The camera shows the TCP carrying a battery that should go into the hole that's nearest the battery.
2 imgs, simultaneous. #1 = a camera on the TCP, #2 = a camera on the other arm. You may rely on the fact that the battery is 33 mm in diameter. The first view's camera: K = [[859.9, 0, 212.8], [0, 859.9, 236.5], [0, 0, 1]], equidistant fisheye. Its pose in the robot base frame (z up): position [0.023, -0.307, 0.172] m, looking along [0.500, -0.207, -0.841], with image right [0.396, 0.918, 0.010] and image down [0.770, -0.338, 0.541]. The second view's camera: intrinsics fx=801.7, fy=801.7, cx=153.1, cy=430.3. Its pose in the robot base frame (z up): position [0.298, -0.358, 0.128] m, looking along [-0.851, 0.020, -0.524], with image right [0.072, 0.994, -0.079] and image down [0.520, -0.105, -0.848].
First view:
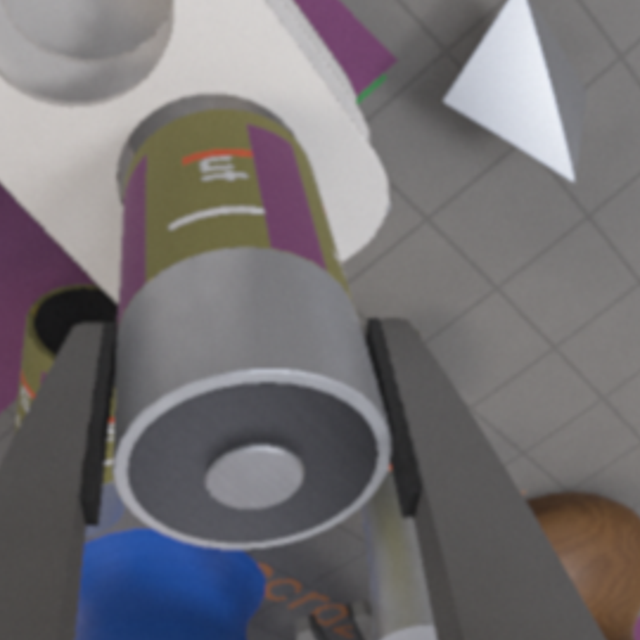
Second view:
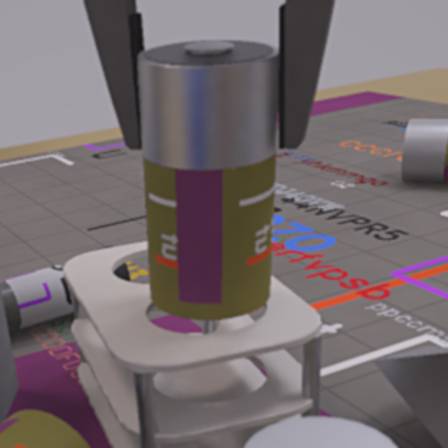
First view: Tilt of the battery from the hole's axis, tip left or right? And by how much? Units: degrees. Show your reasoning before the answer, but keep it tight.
Tip at [219, 193]
50 mm back along its center line: [245, 405]
If it were straight, that would be at [226, 394]
The difference has a component of 19.5 px right
At about 7.99 px/mm, that's 19.5 / 7.99 = 2.4 mm
Its tail end leans asin(2.4 / 50) = 3° that way, so its tip points left
So: 3 degrees left
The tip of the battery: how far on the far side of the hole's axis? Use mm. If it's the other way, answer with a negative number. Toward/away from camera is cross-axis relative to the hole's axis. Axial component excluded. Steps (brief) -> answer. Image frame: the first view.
The first view: tip at [219, 193], hole at [211, 181]
The second view: tip at [210, 293], hole at [206, 308]
Let g be the gap along the axis, d the offset away from the first view's camera, and s the offset to the right in the first view
s ≈ 1.3 mm
In the first view it looks 2.2 mm out along the axis: 0.49 g + 0.87 d - 0.01 s = 2.2
In the second view it looks 3.8 mm out along the axis: 0.92 g - 0.38 d - 0.11 s = 3.8
Solving: g = 4.3 mm, d = 0.1 mm
So: 0.1
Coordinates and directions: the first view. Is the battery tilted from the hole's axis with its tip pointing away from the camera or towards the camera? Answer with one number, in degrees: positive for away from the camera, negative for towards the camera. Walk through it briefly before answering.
Tip at [219, 193]
50 mm back along its center line: [245, 405]
If it were straight, that would be at [226, 394]
The difference has a component of 12.0 px away from the camera
At about 5.75 px/mm, that's 12.0 / 5.75 = 2.1 mm
Its tail end leans asin(2.1 / 50) = 2° that way, so its tip points towards the camera
So: -2
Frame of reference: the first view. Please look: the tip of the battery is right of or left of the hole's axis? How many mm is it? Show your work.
Tip at [219, 193], hole at [211, 181]
Gap along the axis ≈ 4.3 mm
Pushed straight in, it lands at [219, 181]
Its miss has a component of 7.4 px right
Scale that way ≈ 5.67 px/mm
Offset = 7.4 / 5.67 = 1.3 mm
So: 1.3 mm right
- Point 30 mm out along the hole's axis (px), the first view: [213, 280]
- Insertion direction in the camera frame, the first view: [-0.01, -0.54, 0.84]
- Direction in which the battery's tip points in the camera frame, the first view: [-0.06, -0.57, 0.82]
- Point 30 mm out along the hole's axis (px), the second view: [200, 200]
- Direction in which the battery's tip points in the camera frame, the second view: [0.05, 0.82, 0.57]
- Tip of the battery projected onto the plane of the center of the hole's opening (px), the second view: [210, 308]
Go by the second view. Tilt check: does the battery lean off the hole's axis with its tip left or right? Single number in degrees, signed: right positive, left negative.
-2
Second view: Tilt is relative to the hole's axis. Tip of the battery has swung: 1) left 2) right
1
